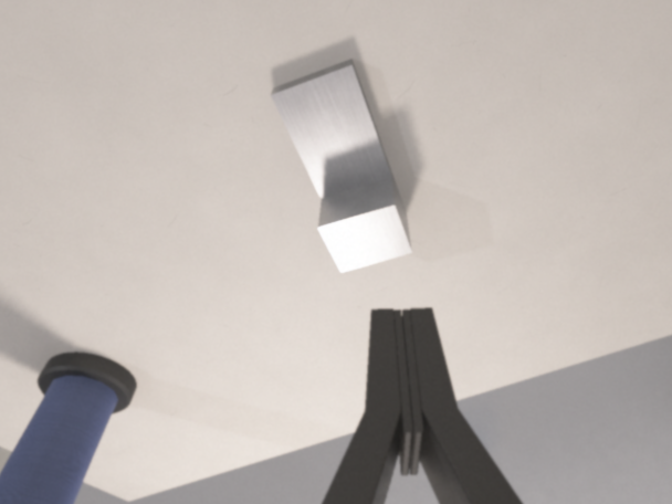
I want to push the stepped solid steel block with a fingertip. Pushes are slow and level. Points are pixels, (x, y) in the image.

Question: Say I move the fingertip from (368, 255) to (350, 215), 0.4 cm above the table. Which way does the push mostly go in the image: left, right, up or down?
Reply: up

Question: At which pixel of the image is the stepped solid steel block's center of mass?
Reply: (356, 194)

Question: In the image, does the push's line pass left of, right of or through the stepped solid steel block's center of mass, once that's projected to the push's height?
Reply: Left of it

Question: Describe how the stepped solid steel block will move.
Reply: It slides, and turns clockwise by about 20° (seen from above).
